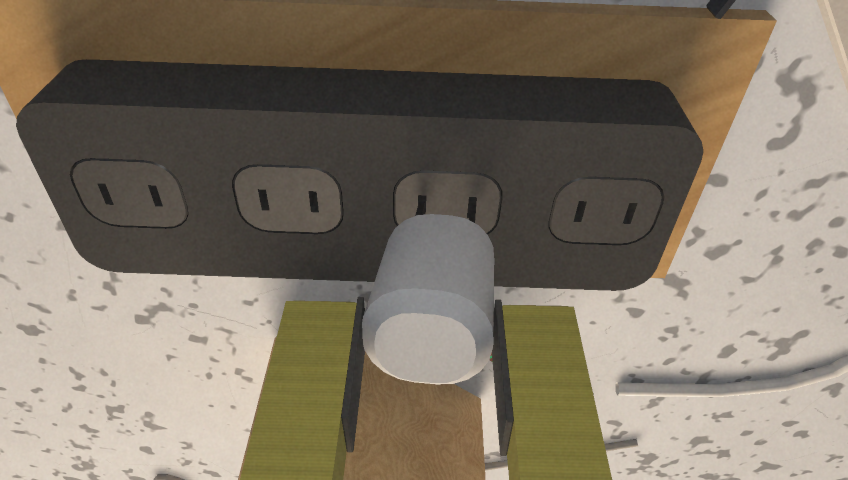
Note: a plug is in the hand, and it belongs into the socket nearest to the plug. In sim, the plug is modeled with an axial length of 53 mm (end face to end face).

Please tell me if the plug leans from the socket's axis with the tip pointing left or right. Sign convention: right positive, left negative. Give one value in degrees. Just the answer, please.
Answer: 5
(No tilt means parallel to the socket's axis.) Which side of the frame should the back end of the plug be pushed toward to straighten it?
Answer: Right
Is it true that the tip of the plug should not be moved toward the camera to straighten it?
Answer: No
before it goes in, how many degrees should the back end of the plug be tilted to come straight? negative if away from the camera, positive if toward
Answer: -13°
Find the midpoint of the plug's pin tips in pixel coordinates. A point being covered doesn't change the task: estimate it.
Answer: [447, 213]
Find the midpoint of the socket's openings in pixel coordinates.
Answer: [446, 206]
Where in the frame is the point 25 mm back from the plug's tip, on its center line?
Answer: [438, 265]
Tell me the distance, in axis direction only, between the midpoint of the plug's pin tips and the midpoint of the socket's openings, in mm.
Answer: 3
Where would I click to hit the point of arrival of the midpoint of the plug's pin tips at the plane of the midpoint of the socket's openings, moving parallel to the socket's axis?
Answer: [447, 206]
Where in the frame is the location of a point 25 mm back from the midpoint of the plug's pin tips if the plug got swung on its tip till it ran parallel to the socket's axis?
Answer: [448, 286]
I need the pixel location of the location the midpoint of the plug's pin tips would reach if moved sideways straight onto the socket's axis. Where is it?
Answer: [447, 214]
